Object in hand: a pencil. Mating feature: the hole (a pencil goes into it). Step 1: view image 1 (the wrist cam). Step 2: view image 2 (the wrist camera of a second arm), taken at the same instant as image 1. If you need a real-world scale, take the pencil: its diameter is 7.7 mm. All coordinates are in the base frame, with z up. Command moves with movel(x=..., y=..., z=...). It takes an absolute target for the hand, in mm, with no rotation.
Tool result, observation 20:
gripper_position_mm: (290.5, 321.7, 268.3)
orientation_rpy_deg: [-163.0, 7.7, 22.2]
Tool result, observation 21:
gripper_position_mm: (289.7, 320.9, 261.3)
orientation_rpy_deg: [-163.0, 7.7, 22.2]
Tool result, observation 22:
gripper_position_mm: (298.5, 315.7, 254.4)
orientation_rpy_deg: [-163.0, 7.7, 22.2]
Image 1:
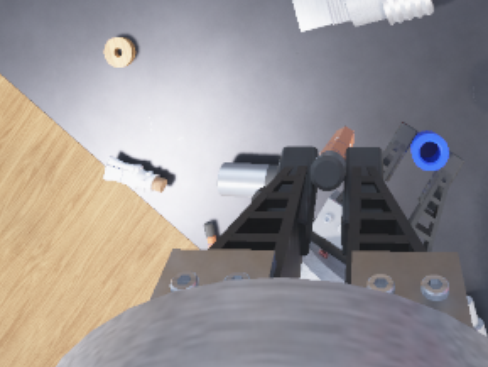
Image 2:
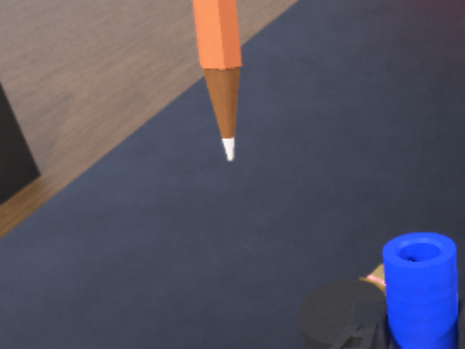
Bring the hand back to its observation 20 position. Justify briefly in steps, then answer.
Now at (298.5, 315.7, 254.4)
Move by (-8.0, 6.0, 13.9)
x: 298.5 - 8.0 = 290.5
y: 315.7 + 6.0 = 321.7
z: 254.4 + 13.9 = 268.3
Answer: movel(x=290.5, y=321.7, z=268.3)
